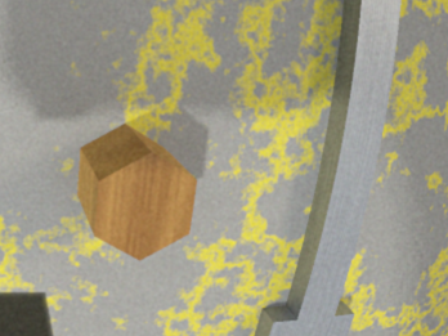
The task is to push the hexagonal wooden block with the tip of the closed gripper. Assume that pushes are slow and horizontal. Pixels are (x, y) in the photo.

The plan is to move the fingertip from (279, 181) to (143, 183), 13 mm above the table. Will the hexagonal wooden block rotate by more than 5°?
No.
